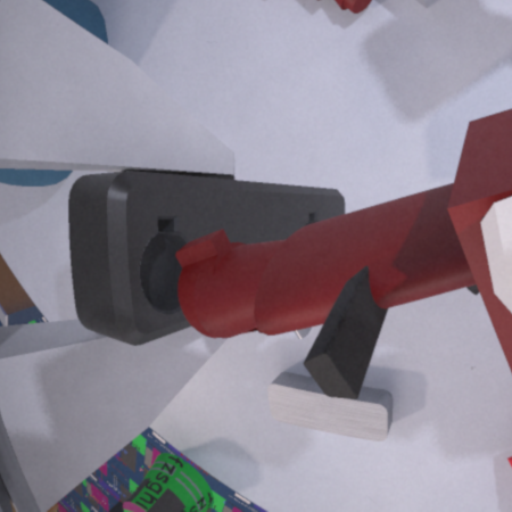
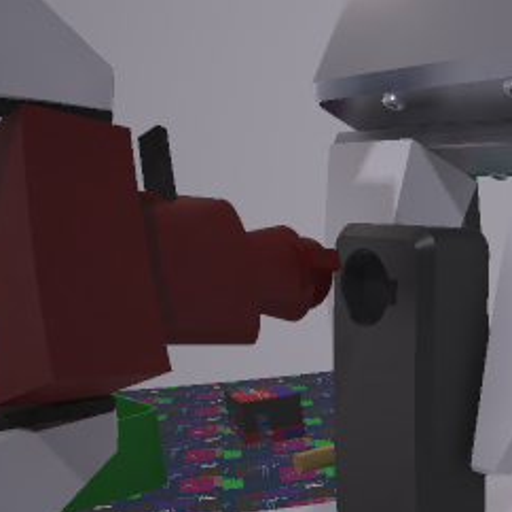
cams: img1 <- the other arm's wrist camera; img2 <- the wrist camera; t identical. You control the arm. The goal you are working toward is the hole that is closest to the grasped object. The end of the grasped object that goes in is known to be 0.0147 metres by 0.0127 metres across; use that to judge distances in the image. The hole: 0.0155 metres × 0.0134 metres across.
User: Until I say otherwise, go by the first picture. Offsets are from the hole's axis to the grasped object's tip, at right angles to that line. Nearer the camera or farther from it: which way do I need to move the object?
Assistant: Farther from it.

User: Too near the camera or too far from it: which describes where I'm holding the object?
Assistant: Too near the camera.

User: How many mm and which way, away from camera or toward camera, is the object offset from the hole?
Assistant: 2 mm toward the camera.

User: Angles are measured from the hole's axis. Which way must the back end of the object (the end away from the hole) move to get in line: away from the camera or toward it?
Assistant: Away from the camera

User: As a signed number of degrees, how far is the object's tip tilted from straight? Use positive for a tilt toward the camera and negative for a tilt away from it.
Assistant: -7°

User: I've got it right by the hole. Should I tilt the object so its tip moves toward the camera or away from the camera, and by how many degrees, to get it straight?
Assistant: Tip toward the camera, 7°

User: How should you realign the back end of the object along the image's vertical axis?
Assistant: Tilt it down

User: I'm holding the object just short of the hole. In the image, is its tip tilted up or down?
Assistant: Down

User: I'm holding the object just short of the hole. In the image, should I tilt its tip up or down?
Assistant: Up

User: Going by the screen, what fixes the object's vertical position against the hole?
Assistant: Bring it higher

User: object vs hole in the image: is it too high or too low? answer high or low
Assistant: low

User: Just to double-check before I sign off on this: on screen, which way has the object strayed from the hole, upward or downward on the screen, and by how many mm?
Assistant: Downward, 3 mm

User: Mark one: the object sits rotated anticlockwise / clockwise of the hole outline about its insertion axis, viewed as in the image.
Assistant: anticlockwise

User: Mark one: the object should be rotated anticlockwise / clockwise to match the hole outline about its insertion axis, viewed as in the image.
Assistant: clockwise

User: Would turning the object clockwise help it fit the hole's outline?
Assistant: Yes.
